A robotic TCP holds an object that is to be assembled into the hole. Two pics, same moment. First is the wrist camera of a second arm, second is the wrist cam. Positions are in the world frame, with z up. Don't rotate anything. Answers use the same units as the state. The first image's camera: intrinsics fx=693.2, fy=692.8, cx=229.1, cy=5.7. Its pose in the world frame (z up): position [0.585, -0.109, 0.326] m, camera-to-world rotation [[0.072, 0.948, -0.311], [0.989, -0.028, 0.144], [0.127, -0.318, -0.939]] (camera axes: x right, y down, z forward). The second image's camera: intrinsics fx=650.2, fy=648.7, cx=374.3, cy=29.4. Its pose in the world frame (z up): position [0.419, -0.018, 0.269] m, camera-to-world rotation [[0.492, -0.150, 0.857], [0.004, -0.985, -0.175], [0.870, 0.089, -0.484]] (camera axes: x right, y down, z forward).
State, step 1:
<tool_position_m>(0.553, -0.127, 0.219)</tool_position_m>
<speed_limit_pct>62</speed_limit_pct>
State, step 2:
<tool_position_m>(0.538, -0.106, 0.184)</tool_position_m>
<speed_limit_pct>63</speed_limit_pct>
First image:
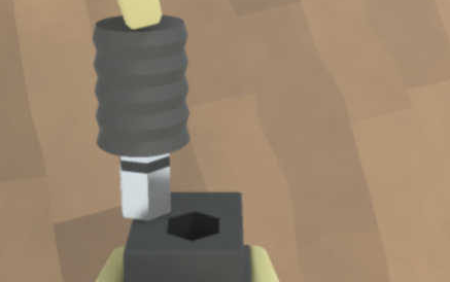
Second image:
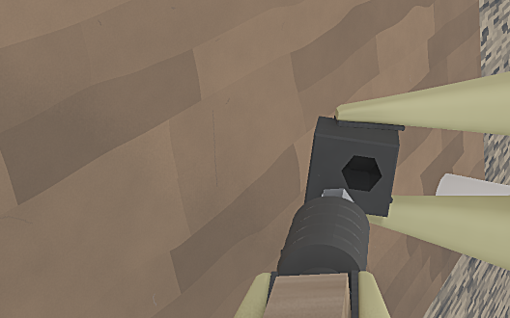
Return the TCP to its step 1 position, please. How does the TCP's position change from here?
(0.015, -0.021, 0.035)
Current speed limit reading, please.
63%
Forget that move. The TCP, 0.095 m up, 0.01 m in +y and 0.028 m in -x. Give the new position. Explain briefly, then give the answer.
Now at (0.538, -0.106, 0.184)
Move by (-0.028, 0.010, 0.095)
x: 0.538 - 0.028 = 0.510
y: -0.106 + 0.010 = -0.096
z: 0.184 + 0.095 = 0.279
Final answer: (0.510, -0.096, 0.279)
